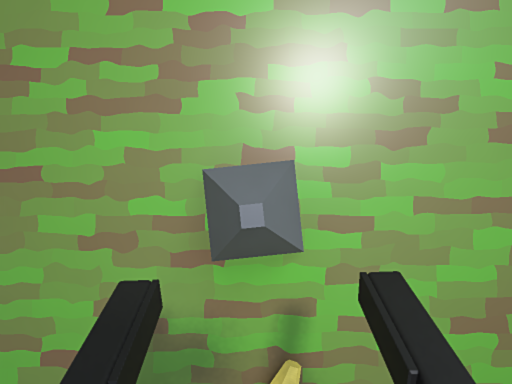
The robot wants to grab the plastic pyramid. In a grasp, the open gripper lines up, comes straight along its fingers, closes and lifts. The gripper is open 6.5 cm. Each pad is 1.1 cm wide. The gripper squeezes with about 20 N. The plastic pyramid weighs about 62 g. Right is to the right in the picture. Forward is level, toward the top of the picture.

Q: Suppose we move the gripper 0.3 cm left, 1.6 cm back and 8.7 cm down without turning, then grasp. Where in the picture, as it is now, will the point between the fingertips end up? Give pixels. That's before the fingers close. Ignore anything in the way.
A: [253, 279]

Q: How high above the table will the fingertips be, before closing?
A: 1.8 cm

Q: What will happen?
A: The fingers miss it, and close on air.

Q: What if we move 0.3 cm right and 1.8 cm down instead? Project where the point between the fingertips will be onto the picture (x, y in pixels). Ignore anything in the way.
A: [266, 277]

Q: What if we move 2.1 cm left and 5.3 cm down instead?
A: [213, 260]
